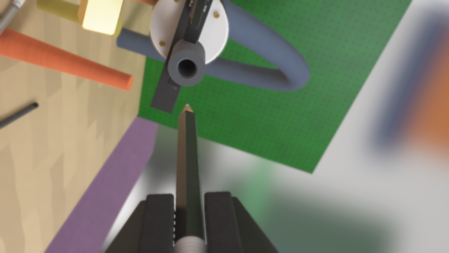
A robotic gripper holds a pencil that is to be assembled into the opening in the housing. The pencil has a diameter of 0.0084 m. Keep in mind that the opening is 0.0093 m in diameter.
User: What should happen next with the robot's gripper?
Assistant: Swing the pencil's rear end 2.7 degrees left, pivoting on its leading end. Shift the pencil 2.7 mm left and 14.3 mm toward the camera. Then guide it straight in.
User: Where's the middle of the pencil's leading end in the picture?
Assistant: [187, 104]
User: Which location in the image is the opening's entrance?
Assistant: [186, 68]
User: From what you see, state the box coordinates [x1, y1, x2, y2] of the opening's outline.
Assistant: [177, 59, 195, 77]
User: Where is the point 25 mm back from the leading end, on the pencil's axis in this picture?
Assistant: [187, 125]
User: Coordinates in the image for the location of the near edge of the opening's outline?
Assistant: [187, 59]
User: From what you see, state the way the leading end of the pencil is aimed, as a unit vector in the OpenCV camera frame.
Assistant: [-0.10, -0.40, 0.91]
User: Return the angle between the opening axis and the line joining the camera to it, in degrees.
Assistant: 16.7 degrees
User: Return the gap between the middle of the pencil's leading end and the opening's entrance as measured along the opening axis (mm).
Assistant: 13.1 mm
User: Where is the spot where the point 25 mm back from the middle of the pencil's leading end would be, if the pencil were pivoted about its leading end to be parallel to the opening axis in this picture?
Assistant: [184, 126]
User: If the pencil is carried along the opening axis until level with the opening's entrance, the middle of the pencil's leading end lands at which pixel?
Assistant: [188, 95]
